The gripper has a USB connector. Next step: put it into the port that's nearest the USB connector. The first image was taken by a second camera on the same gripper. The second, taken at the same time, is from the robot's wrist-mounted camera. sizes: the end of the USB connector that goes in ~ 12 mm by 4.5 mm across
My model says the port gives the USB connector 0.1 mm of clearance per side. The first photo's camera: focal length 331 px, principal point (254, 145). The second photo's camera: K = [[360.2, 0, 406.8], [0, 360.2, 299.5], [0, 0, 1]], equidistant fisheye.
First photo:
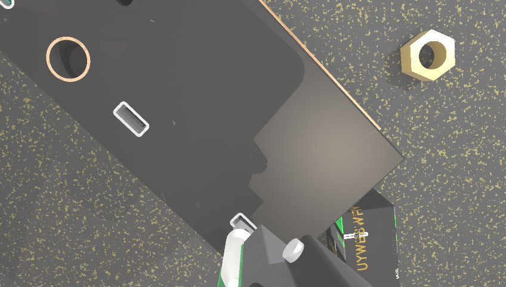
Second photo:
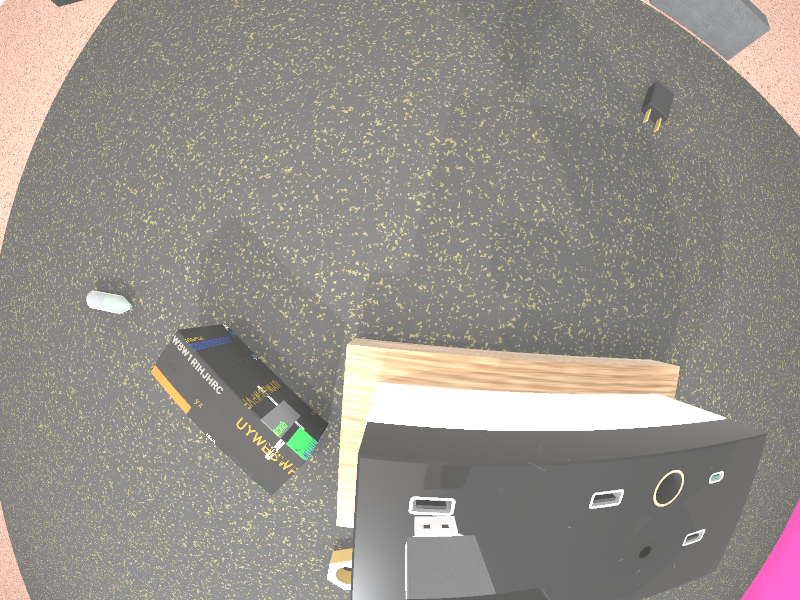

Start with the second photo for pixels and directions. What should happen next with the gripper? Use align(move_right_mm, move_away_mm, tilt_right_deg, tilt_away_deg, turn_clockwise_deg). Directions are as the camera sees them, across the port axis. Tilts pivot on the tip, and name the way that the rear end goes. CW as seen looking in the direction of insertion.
align(0.1, -1.4, 0, 0, 4)
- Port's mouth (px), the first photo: (246, 228)
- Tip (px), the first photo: (248, 232)
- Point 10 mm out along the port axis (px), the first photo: (246, 239)
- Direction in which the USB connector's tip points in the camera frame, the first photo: [-0.01, -0.17, 0.99]
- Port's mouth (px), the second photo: (432, 506)
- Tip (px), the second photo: (434, 521)
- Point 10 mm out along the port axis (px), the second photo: (434, 523)
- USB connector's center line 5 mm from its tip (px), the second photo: (435, 530)
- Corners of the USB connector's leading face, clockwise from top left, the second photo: (414, 515), (454, 515), (453, 526), (413, 527)
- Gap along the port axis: 7 mm
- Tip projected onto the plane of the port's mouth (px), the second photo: (432, 510)
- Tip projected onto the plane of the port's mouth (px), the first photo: (248, 225)
